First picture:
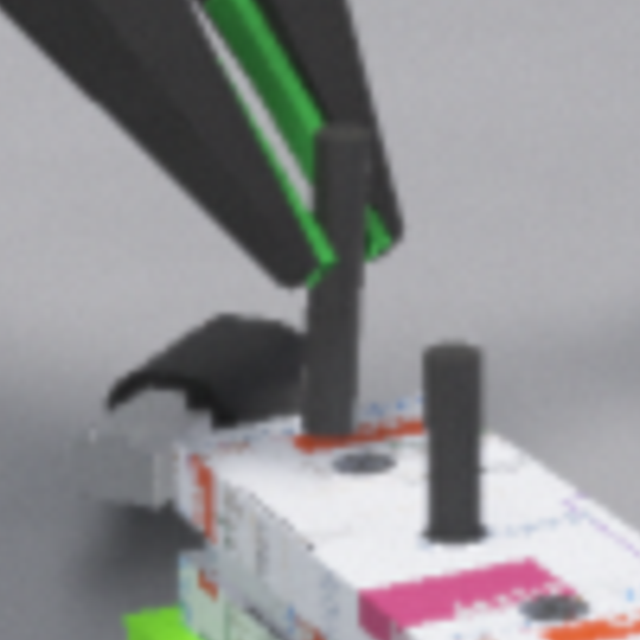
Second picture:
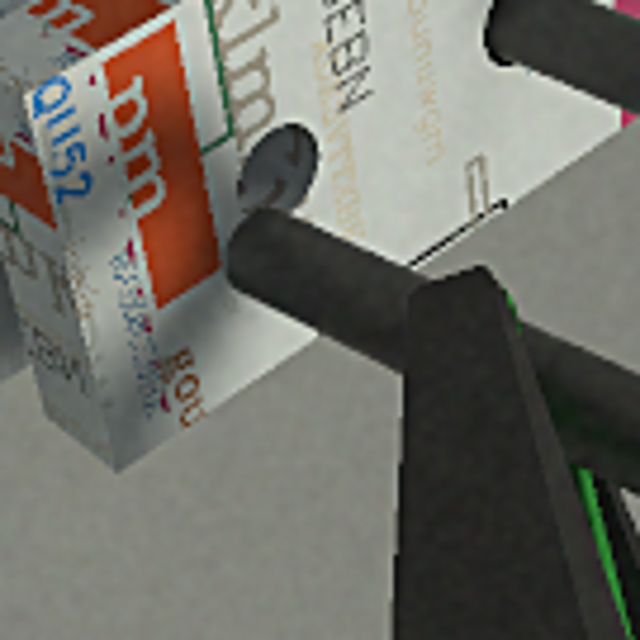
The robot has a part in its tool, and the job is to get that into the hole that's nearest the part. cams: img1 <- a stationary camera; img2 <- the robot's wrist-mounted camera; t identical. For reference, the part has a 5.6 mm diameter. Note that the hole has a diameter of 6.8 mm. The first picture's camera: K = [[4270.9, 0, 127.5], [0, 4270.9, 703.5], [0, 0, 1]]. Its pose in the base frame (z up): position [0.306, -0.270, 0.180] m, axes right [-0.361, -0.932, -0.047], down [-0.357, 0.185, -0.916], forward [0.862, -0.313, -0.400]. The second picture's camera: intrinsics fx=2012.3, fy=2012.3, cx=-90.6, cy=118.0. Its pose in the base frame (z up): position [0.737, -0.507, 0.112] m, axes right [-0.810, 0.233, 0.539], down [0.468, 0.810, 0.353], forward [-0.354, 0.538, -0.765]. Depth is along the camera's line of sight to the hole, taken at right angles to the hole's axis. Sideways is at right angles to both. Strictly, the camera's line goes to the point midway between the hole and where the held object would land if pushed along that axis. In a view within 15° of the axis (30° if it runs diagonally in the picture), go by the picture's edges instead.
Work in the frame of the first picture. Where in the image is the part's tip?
[327, 430]
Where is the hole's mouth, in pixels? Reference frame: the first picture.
[364, 464]
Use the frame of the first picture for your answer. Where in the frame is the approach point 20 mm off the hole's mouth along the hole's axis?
[359, 274]
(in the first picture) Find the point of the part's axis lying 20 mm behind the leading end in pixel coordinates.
[337, 240]
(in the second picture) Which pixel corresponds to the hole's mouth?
[278, 173]
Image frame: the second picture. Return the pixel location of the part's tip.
[259, 250]
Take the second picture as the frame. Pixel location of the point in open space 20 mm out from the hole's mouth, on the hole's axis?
[525, 309]
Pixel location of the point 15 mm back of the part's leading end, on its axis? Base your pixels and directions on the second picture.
[443, 340]
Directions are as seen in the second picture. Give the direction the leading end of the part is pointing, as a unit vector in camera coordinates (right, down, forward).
[-0.54, -0.28, 0.79]
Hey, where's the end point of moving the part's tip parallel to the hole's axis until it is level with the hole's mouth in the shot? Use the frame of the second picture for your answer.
[231, 233]
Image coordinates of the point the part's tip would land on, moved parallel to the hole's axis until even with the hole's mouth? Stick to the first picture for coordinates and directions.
[327, 454]
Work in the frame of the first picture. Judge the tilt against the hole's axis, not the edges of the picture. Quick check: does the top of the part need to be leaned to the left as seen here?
Yes.
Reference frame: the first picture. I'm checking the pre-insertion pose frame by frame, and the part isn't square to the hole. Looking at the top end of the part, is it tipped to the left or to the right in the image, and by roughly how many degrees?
To the right, about 5°
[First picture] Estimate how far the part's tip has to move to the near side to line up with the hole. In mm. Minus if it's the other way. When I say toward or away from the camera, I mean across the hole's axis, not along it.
+3
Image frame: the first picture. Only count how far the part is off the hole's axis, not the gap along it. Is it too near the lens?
No
